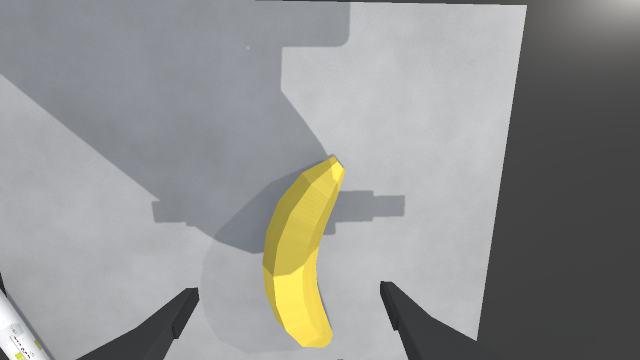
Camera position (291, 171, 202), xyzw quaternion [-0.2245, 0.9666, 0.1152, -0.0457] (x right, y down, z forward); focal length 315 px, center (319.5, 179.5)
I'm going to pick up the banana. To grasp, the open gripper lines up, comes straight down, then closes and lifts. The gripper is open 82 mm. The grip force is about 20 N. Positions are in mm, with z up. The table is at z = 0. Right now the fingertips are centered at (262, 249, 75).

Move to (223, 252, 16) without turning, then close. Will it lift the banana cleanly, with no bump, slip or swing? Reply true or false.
false
